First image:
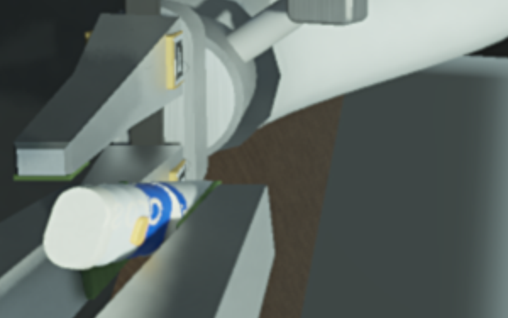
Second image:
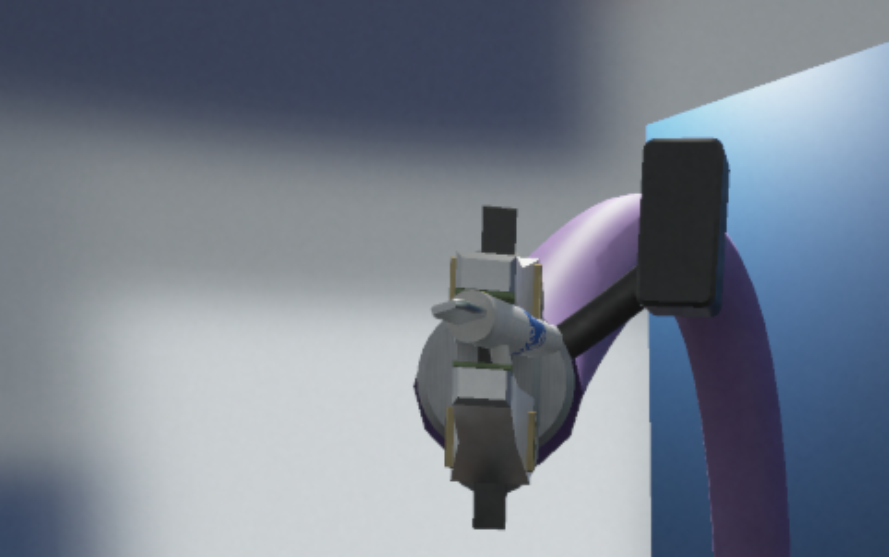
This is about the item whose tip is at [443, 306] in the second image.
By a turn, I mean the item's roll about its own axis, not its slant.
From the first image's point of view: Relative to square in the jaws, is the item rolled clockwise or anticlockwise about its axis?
Clockwise
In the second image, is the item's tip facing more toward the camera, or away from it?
Toward
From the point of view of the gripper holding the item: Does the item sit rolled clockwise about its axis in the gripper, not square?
Yes
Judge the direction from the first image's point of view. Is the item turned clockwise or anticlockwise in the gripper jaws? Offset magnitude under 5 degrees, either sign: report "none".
Clockwise
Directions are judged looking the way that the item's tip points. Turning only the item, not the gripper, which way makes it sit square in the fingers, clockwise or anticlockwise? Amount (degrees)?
Anticlockwise, 16 degrees
